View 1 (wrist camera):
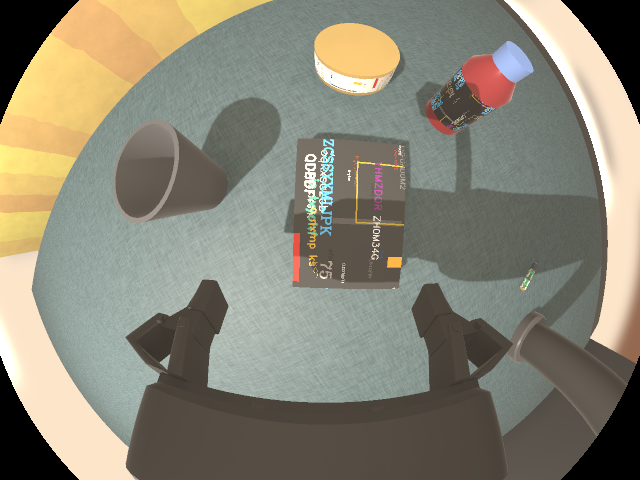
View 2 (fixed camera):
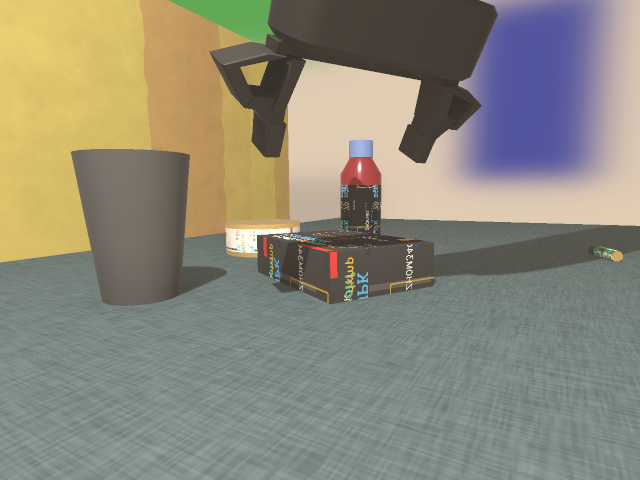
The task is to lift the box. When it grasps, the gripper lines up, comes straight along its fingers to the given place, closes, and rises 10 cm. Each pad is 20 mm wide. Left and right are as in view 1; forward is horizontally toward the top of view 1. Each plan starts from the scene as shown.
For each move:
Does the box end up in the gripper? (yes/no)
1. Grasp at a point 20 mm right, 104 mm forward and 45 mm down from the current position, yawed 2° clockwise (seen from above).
no
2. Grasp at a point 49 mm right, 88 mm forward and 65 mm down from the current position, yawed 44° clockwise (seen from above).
no
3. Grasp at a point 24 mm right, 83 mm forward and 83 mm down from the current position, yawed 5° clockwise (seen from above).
yes
